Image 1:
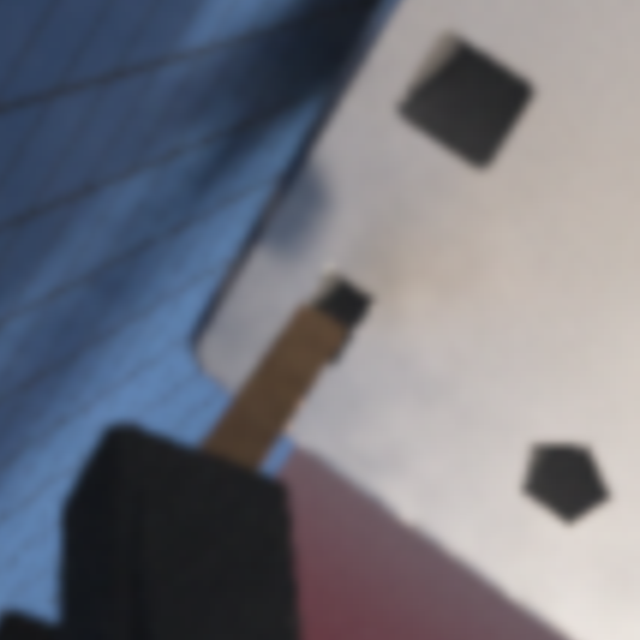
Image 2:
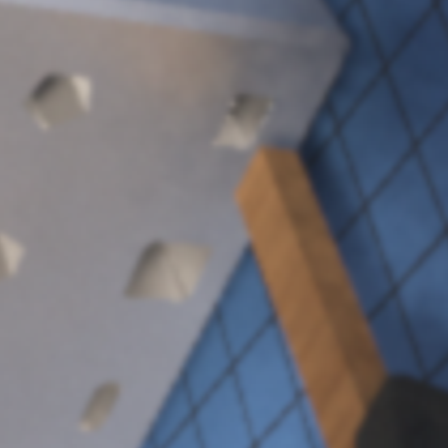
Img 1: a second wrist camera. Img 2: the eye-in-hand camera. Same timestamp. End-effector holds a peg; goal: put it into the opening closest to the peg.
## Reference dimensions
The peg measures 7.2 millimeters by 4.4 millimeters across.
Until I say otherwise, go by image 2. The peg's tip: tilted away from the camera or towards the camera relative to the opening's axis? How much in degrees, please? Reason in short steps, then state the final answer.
Tip at (264, 171)
30 mm back along its center line: (345, 379)
If it were straight, that would be at (369, 374)
The difference has a component of 6.1 px towards the camera
At about 6.07 px/mm, that's 6.1 / 6.07 = 1.0 mm
Its back end leans asin(1.0 / 30) = 2° that way, so its tip points away from the camera
Final answer: away, 2°

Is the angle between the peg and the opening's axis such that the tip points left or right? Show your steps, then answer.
Tip at (264, 171)
30 mm back along its center line: (345, 379)
If it were straight, that would be at (369, 374)
The difference has a component of 23.4 px left
At about 10.39 px/mm, that's 23.4 / 10.39 = 2.3 mm
Its back end leans asin(2.3 / 30) = 4° that way, so its tip points right
Final answer: right

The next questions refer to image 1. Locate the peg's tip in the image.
(305, 348)

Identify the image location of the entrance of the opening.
(331, 317)

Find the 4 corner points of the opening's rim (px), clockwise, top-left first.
(329, 267), (375, 300), (334, 365), (289, 333)

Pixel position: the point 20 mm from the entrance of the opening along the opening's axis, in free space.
(246, 408)

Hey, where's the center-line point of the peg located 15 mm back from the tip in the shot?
(253, 424)

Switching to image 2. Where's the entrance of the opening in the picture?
(244, 121)

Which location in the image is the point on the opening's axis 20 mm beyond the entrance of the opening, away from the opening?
(307, 243)

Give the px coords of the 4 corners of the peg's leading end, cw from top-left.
(259, 144), (294, 149), (268, 197), (233, 192)

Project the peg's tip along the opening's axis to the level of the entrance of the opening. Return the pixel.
(240, 125)

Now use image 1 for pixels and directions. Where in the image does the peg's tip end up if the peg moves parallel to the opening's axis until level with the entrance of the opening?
(337, 313)
